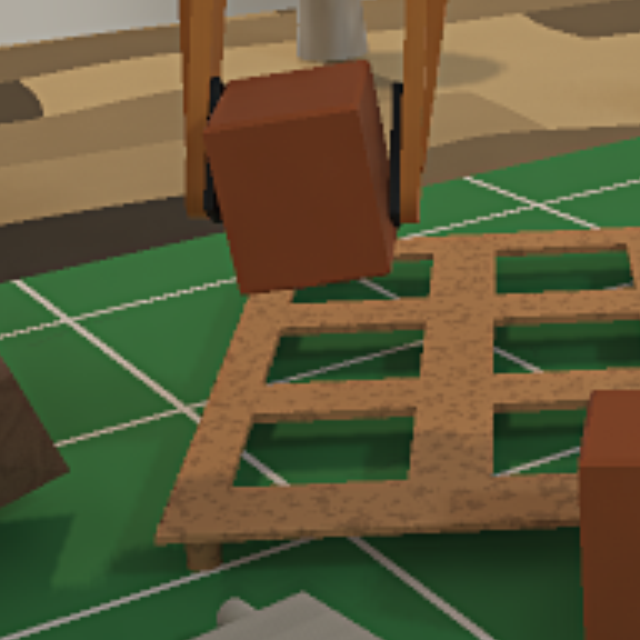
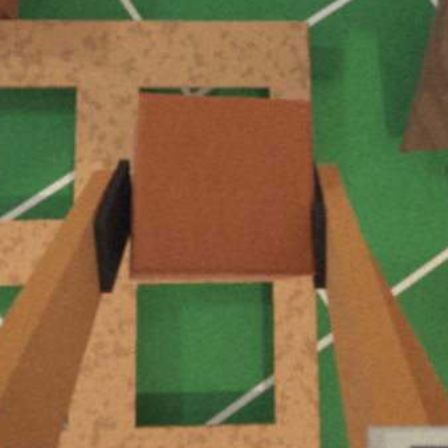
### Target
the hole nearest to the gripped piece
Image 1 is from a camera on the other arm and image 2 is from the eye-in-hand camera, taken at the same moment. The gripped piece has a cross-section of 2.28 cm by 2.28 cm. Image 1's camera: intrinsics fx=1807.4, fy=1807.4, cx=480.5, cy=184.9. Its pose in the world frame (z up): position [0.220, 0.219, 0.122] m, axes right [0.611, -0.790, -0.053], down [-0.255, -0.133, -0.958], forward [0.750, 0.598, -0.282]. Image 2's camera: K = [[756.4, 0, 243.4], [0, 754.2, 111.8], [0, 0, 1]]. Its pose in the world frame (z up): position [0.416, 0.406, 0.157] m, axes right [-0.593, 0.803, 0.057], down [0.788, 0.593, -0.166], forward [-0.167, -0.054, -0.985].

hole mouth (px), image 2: (205, 151)
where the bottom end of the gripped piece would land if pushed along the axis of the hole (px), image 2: (202, 213)
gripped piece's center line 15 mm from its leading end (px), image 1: (304, 167)
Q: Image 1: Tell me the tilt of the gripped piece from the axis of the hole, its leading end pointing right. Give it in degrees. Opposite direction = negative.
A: 7
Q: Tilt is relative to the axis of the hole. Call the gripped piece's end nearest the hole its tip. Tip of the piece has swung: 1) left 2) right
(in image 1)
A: 2
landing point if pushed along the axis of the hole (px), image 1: (336, 412)
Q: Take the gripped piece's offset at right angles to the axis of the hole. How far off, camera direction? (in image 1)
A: 12 mm too far from the camera.
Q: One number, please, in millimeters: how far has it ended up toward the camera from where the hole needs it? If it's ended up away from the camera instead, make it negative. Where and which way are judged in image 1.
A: -12 mm
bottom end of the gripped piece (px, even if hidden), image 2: (202, 208)
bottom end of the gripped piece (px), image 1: (324, 257)
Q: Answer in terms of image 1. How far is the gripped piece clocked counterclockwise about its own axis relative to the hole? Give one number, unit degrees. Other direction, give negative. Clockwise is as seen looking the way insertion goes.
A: -1
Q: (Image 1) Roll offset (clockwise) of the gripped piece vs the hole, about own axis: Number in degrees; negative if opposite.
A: 1
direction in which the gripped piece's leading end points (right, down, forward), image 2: [-0.17, 0.24, 0.96]
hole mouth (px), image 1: (326, 445)
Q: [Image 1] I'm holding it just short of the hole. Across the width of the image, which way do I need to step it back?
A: To the left.
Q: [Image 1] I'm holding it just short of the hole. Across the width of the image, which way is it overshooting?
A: To the right.
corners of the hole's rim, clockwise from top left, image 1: (251, 414), (416, 407), (408, 479), (227, 487)
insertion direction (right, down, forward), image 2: [-0.06, 0.17, 0.98]
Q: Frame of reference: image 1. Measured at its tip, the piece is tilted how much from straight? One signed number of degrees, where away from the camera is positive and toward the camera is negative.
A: +4°
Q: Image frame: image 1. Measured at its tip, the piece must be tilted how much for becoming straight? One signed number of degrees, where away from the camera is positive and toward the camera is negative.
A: -4°
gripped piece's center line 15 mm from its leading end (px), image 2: (214, 195)
